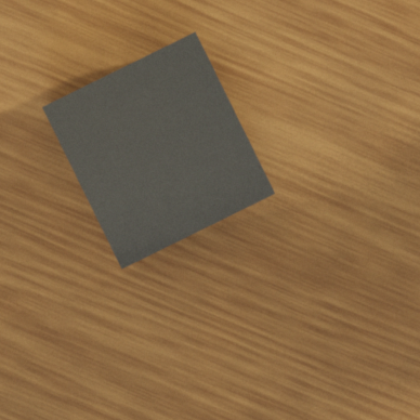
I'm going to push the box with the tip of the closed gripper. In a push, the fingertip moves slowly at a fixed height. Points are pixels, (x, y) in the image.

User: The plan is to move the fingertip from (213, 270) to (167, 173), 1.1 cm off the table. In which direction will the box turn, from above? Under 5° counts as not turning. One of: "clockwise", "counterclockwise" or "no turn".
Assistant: no turn
